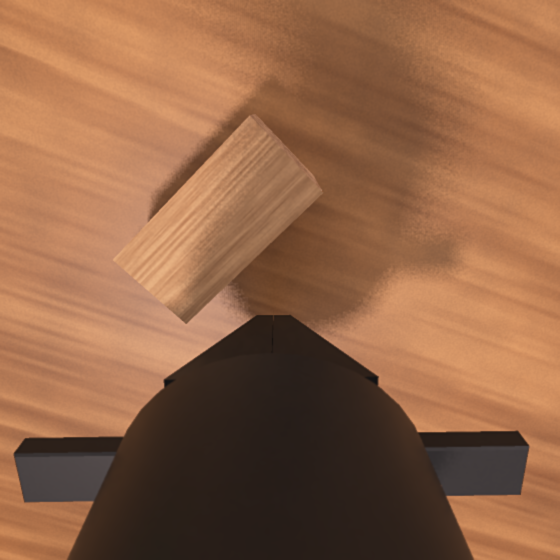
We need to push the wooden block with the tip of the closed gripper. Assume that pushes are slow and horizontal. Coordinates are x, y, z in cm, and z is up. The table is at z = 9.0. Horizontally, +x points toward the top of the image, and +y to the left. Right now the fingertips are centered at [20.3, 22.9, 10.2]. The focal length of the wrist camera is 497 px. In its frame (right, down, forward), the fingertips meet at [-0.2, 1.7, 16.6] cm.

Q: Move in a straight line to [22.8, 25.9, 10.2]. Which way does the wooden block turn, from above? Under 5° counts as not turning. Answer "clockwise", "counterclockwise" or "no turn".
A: clockwise

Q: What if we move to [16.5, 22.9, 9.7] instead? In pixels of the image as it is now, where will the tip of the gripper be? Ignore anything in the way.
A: [274, 420]

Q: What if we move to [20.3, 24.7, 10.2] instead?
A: [218, 332]
